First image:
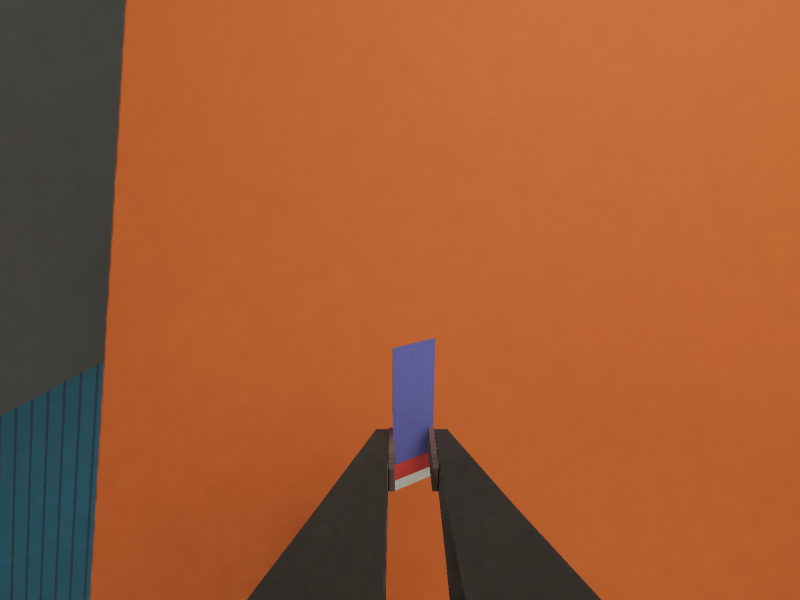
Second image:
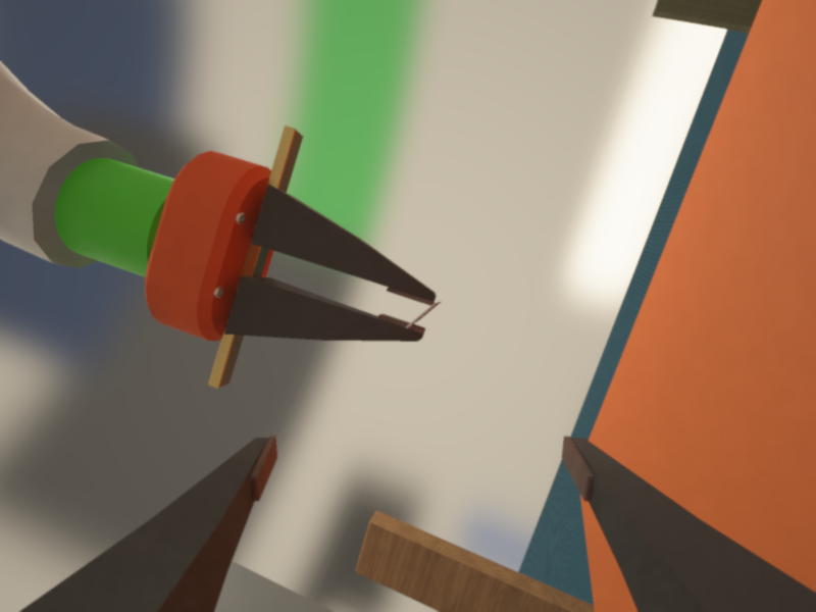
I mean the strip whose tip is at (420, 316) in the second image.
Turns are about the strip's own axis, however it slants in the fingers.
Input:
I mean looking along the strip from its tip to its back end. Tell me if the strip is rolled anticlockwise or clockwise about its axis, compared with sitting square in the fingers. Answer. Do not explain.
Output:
Clockwise

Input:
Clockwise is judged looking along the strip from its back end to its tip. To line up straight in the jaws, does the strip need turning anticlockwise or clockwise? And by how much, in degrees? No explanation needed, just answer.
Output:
32° clockwise

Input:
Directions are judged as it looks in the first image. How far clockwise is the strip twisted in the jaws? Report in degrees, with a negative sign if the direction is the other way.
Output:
-32
